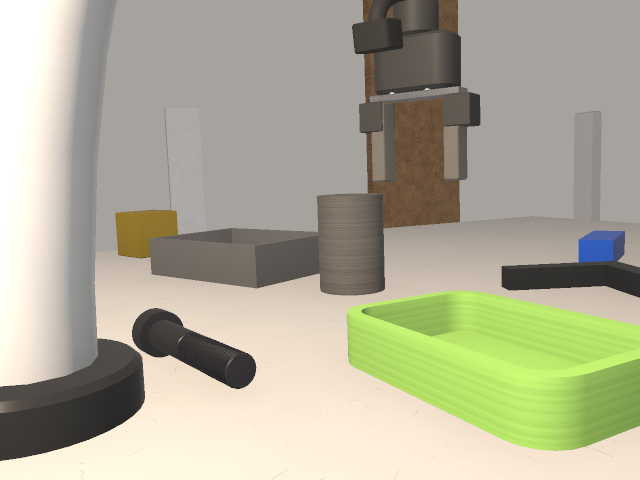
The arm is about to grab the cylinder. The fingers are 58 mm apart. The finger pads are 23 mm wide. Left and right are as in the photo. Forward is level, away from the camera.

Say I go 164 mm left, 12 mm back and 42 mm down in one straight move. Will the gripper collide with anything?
No
